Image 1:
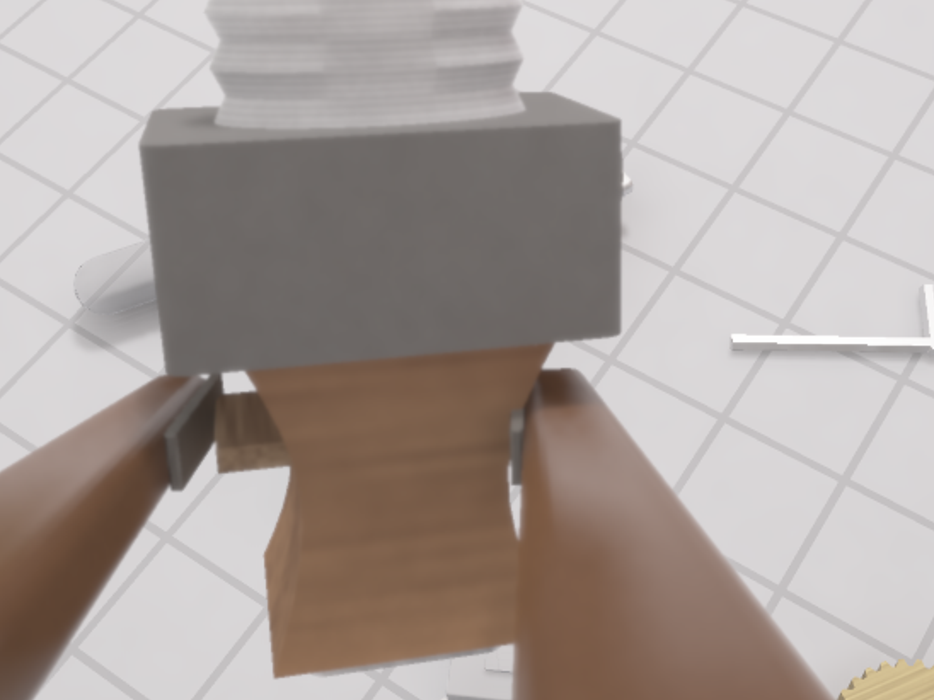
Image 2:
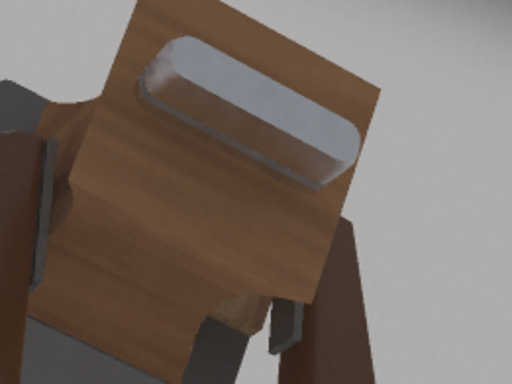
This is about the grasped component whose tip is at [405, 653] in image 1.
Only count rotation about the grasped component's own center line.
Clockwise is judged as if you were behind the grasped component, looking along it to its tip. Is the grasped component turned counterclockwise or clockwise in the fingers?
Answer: Counterclockwise
